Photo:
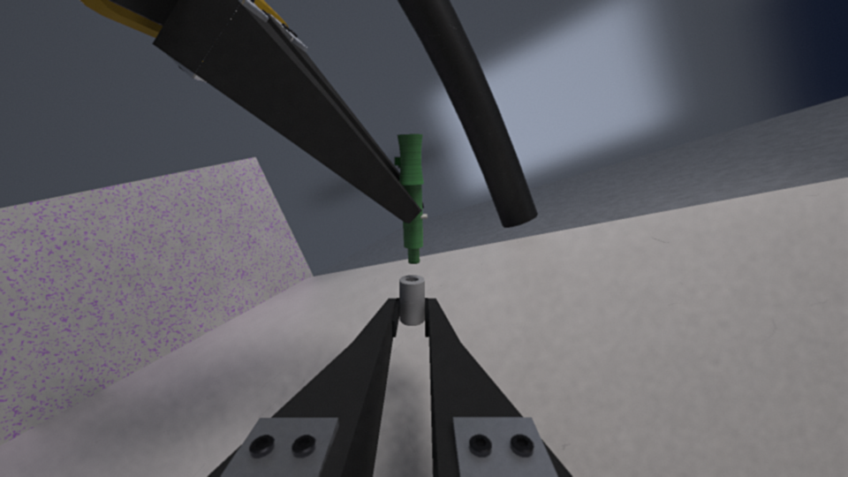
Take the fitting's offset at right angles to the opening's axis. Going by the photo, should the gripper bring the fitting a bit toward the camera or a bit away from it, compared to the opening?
A bit toward the camera, 2.4 mm.

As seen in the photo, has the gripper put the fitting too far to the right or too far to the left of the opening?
It has put it too far to the right.

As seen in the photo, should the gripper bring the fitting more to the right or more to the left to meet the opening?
It should bring it more to the left.
